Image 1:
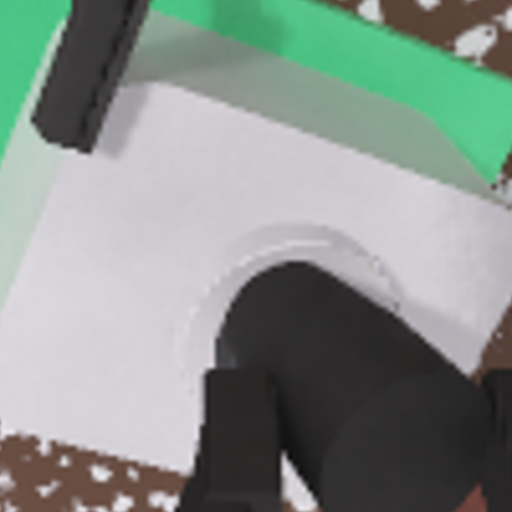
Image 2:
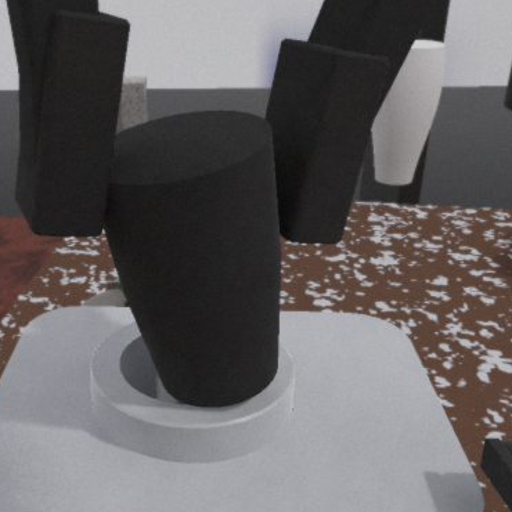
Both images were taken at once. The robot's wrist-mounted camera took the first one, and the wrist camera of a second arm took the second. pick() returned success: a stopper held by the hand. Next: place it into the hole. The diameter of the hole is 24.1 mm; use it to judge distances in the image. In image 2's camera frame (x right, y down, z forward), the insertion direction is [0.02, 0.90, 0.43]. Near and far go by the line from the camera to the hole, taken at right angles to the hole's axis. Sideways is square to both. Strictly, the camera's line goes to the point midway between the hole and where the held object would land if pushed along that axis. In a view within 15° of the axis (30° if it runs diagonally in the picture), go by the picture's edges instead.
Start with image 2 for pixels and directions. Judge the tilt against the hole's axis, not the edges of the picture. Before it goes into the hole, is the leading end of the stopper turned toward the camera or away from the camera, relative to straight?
away

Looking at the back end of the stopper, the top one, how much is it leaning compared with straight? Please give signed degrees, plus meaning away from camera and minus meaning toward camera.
-5°

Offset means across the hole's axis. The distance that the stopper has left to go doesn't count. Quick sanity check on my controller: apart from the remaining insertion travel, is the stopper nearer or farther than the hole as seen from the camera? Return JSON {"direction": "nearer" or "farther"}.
{"direction": "nearer"}

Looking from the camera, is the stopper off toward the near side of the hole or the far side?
Near side

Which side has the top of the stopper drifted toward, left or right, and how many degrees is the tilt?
Left, 10°

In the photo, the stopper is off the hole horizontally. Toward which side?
The right side

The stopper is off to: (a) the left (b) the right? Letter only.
b
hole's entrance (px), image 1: x=293, y=345
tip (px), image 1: x=283, y=319
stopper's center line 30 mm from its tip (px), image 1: x=380, y=427
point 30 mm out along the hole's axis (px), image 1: x=348, y=462
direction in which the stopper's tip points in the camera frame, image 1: [-0.37, -0.49, 0.79]
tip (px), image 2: x=218, y=367
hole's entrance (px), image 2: x=191, y=361
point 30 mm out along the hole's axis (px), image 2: x=192, y=191
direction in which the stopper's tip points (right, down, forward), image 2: [0.20, 0.85, 0.48]
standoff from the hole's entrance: 1.9 mm
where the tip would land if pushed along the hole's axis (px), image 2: x=218, y=377
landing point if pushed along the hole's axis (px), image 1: x=280, y=313
